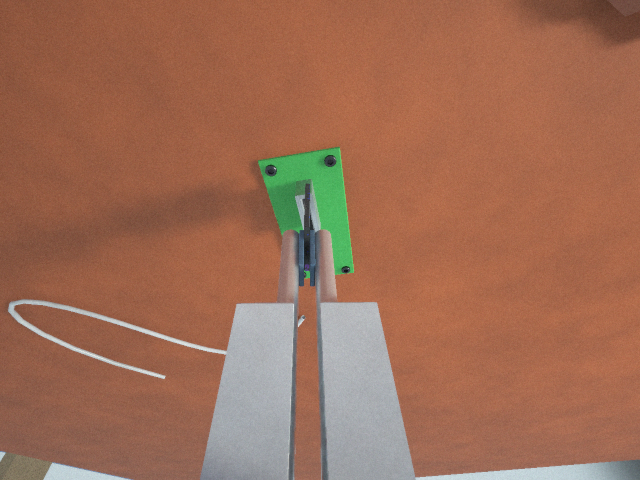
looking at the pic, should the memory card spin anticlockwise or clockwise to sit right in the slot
anticlockwise

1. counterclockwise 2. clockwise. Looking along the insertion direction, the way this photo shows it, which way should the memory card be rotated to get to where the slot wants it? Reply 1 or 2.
1

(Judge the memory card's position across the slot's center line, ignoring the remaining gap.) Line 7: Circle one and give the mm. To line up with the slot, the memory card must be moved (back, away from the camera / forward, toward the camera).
Back, away from the camera, 12 mm

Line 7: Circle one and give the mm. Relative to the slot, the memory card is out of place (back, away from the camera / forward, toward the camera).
Forward, toward the camera, 12 mm
